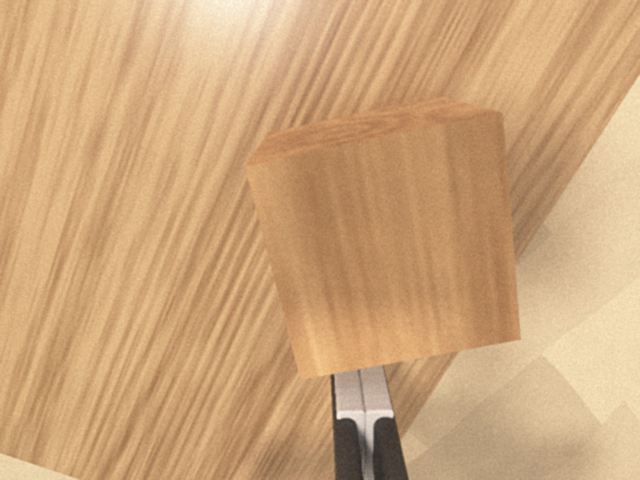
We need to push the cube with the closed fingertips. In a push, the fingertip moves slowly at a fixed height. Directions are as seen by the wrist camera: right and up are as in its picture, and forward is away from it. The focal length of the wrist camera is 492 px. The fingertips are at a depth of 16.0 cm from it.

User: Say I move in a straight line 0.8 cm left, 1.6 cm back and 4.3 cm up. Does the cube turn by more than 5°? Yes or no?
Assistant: Yes
